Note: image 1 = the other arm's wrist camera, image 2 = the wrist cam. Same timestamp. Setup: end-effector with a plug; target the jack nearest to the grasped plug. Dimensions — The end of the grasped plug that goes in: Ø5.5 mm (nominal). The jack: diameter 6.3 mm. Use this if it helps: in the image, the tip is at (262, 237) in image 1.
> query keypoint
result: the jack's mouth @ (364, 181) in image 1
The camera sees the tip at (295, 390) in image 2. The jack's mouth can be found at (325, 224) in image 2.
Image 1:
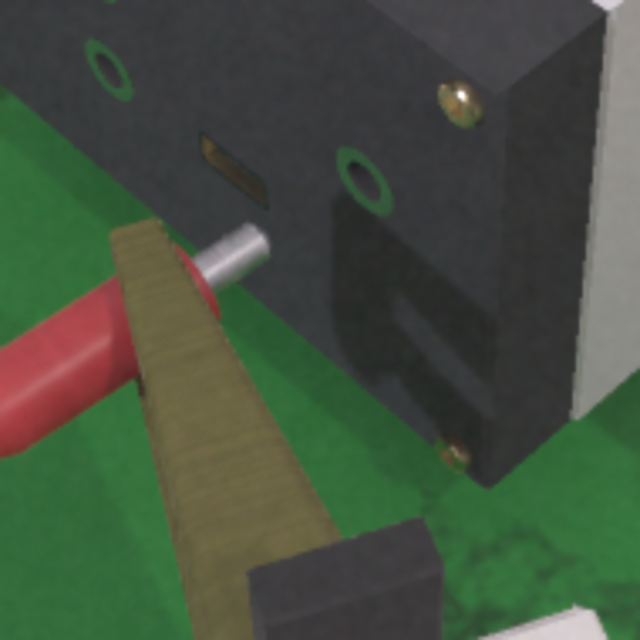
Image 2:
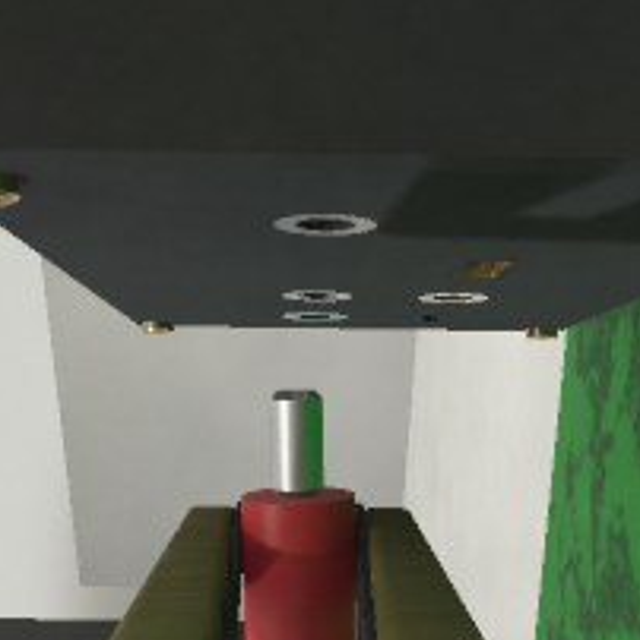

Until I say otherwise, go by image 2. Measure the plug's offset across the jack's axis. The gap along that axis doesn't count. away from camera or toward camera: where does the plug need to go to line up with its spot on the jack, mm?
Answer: toward camera, 0.8 mm

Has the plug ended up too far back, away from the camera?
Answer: Yes

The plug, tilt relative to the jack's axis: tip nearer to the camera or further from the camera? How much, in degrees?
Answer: 6° nearer

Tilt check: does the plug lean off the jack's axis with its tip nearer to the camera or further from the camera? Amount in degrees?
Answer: 6° nearer

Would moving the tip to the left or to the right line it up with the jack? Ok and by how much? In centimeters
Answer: 0.28 cm right

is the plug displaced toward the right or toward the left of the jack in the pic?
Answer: toward the left

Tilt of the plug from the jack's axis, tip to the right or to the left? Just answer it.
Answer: left

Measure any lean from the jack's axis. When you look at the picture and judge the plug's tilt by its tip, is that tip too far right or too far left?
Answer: The tip is too far left.
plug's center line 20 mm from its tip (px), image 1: (133, 321)
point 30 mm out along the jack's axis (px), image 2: (321, 515)
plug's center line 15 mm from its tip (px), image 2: (299, 532)
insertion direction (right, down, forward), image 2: [0.01, -1.00, 0.00]
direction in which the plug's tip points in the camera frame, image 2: [-0.02, -0.99, -0.10]
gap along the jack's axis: 1.71 cm
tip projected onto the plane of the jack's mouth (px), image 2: (298, 225)
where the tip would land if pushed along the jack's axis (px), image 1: (359, 163)

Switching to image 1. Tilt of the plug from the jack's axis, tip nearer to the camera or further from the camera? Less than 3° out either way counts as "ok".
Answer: nearer
